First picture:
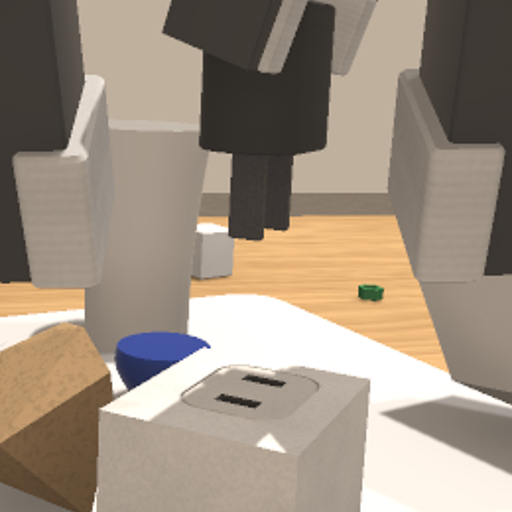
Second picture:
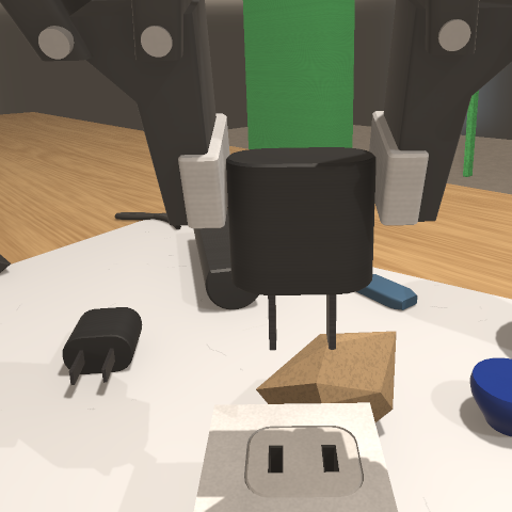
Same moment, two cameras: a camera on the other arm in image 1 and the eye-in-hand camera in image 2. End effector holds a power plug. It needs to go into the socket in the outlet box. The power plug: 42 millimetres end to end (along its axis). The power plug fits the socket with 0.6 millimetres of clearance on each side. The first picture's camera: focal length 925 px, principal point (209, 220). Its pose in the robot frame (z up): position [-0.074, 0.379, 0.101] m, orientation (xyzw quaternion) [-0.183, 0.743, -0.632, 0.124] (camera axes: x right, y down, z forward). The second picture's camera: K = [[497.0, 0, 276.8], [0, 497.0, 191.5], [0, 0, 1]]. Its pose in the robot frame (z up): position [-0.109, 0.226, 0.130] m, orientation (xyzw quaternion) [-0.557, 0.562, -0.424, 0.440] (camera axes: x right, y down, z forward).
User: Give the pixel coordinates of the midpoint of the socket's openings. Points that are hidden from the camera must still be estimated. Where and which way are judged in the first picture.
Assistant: (251, 390)
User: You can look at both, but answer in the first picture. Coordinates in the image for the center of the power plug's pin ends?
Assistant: (259, 234)
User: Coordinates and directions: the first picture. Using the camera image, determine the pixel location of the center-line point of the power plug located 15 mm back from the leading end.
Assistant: (263, 152)
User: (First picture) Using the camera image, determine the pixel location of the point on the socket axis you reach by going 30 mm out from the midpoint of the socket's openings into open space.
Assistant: (260, 235)
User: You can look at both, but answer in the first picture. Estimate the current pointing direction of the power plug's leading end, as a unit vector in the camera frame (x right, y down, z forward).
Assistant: [-0.05, 0.98, 0.17]
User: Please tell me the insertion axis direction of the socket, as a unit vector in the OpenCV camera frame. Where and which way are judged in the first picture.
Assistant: [-0.05, 0.98, 0.17]
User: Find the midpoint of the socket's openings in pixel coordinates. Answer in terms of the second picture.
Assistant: (302, 458)
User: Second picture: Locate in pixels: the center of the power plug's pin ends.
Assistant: (302, 343)
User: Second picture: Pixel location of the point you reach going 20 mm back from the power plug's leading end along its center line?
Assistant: (301, 258)
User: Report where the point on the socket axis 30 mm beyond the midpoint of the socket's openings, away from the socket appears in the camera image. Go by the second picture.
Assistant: (301, 344)
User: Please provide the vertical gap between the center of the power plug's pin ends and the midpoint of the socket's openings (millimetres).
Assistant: 30.2
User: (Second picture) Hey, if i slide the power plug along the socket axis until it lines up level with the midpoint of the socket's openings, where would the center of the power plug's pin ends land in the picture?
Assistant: (303, 457)
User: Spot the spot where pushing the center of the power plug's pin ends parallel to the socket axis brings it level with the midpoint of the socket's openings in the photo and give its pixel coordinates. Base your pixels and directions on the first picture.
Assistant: (250, 390)
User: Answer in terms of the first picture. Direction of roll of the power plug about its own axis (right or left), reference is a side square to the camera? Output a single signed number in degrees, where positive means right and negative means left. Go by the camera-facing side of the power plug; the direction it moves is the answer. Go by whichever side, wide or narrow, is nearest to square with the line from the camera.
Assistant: -22
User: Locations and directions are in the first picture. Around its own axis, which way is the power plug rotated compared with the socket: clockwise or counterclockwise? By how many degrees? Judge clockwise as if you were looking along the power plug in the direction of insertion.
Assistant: 0°
